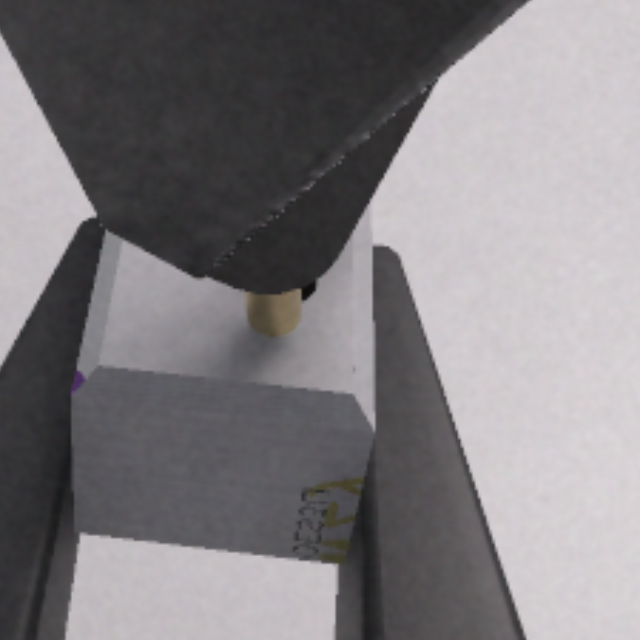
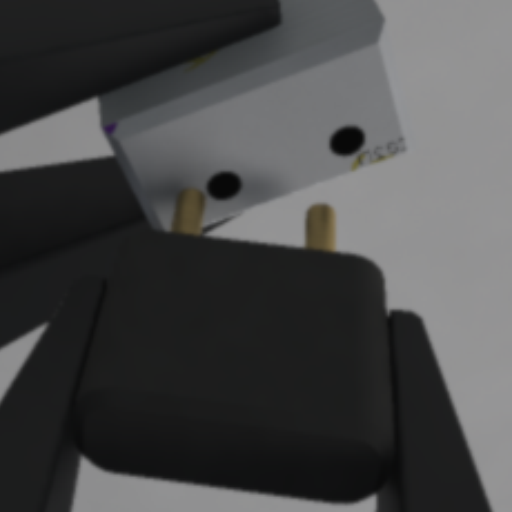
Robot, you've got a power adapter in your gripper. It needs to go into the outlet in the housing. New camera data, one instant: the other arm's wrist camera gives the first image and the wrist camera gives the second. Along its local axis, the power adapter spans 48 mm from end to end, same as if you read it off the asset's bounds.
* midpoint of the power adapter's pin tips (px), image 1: [325, 226]
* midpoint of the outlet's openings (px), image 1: [289, 201]
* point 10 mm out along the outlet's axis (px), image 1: [300, 114]
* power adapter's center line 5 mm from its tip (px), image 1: [325, 191]
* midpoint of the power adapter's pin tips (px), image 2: [256, 205]
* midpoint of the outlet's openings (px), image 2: [285, 163]
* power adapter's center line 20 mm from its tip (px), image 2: [246, 294]
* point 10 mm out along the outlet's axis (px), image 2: [298, 205]
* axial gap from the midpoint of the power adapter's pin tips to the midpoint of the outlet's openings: 3 mm
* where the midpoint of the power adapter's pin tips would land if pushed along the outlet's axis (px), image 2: [252, 192]
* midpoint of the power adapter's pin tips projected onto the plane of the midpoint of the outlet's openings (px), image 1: [321, 253]
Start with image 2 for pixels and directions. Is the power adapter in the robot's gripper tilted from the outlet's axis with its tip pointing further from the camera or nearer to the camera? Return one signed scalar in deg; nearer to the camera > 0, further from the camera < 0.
-6.1
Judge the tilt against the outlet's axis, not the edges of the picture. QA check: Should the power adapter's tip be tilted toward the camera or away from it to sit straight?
The tip should be tilted 6.1° toward the camera.
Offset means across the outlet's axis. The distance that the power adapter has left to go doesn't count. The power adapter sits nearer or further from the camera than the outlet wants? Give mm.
Further, 3 mm.
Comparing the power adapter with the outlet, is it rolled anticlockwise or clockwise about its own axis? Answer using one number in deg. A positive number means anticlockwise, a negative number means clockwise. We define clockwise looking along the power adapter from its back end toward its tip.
-23.7
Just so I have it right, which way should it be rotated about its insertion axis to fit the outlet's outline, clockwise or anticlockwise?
Anticlockwise
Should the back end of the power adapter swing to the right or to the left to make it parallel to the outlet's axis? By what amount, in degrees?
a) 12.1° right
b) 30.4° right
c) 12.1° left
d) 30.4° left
a
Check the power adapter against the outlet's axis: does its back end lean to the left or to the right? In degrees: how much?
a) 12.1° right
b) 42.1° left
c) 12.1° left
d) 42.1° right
c
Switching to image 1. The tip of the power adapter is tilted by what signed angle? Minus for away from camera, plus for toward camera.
-12.2°
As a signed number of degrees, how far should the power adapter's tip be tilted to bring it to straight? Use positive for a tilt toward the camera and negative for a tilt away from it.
+12.2°
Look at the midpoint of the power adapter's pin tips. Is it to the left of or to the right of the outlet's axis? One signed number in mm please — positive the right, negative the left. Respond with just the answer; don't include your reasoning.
3
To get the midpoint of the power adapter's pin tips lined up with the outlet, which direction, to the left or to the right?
left
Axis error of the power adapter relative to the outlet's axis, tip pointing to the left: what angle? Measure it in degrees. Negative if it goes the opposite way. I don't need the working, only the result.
-5.9
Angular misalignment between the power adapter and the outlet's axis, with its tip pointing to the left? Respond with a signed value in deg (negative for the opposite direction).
-5.9
